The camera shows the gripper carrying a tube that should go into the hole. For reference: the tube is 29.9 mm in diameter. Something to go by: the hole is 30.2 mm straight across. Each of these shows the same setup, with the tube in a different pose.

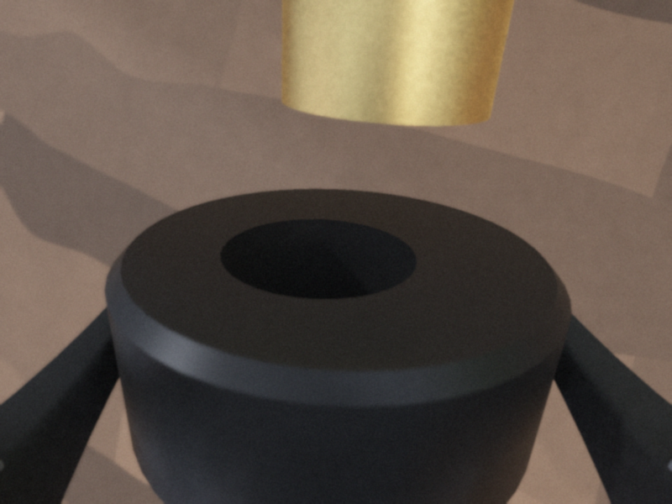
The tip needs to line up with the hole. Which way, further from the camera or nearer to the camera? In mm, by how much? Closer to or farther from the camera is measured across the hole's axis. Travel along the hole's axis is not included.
nearer, 5 mm

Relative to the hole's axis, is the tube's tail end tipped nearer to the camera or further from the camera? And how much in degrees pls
nearer, 2°

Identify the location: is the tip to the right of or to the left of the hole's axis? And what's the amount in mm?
right, 8 mm
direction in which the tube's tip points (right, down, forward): [-0.06, 0.90, 0.44]

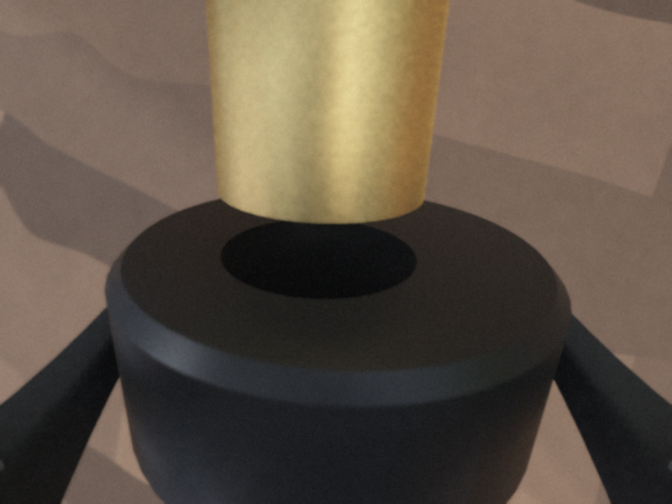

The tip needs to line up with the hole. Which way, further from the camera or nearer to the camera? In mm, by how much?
0 mm

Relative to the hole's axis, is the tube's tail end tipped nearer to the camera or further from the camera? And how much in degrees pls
0°

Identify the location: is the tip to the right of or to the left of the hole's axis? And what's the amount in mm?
0 mm
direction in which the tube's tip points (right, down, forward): [-0.05, 0.92, 0.40]

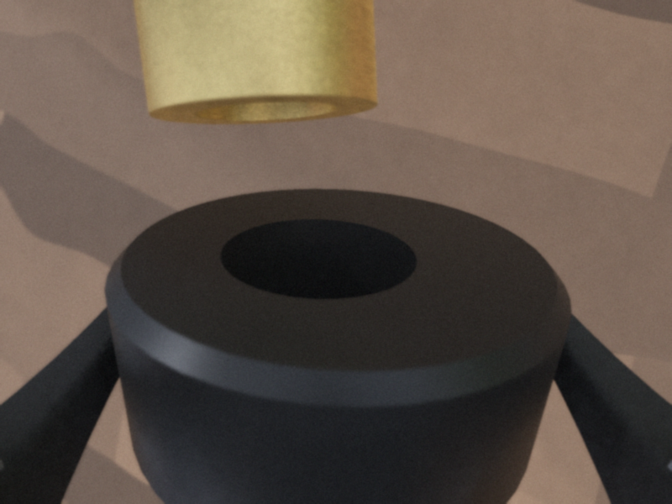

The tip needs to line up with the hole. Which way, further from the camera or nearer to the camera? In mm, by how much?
further, 1 mm

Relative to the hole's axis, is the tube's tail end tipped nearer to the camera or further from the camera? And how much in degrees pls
further, 13°

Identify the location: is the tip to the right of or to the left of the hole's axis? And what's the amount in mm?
left, 8 mm
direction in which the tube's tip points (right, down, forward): [0.06, 0.98, 0.19]

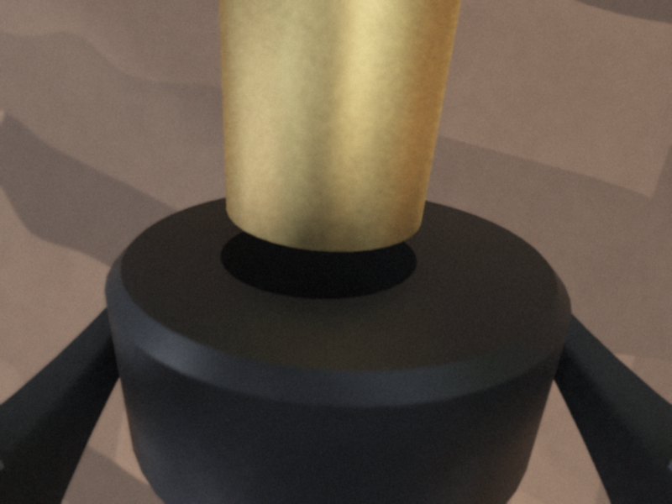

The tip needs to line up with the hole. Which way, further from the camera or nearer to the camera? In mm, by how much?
nearer, 2 mm

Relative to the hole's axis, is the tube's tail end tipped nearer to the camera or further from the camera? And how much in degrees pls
nearer, 4°

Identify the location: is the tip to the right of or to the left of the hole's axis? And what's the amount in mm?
right, 1 mm
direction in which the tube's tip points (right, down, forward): [-0.08, 0.89, 0.45]

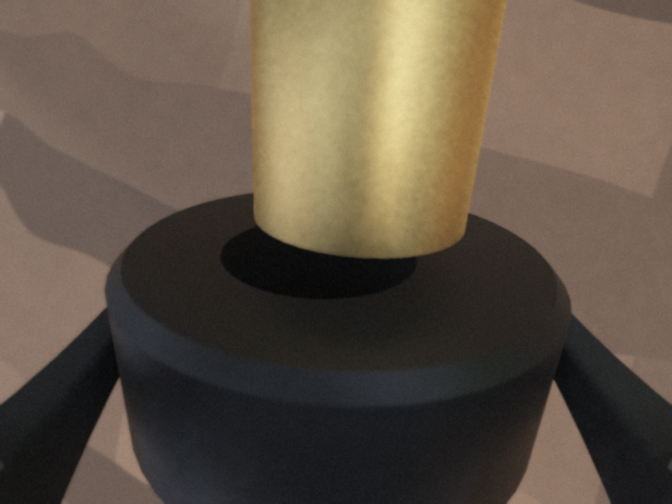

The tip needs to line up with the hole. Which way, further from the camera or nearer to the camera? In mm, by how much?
further, 3 mm

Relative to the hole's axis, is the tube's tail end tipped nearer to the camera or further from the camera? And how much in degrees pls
0°

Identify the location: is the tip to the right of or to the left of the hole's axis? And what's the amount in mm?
right, 6 mm
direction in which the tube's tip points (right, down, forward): [-0.05, 0.91, 0.40]

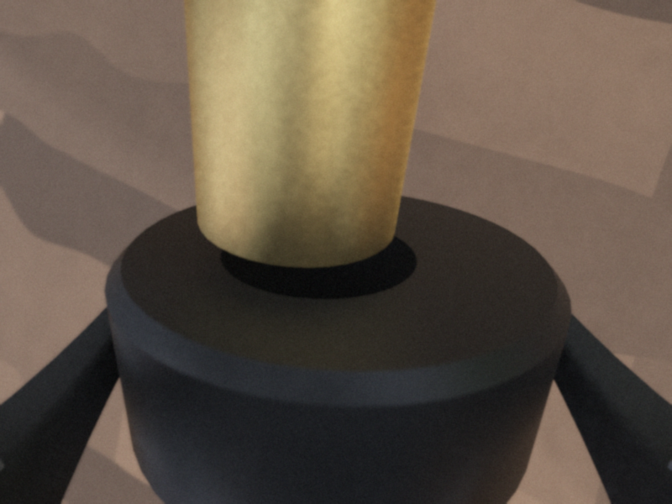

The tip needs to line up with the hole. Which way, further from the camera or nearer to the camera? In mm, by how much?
nearer, 1 mm

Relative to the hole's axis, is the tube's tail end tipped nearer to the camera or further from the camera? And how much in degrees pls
nearer, 6°

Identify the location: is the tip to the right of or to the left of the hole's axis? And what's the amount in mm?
left, 3 mm
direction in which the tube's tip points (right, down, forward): [-0.10, 0.87, 0.49]
